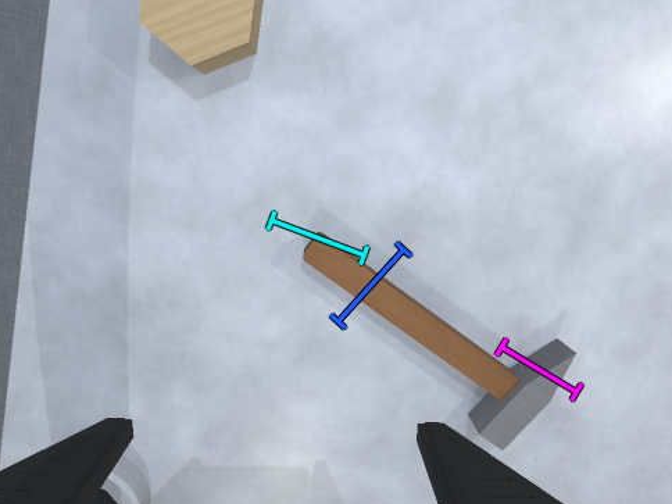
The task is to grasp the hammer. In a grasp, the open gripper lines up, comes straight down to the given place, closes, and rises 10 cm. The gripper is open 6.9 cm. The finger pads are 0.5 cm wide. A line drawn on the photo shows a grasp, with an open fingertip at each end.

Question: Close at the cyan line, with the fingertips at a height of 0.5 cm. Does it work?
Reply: No.
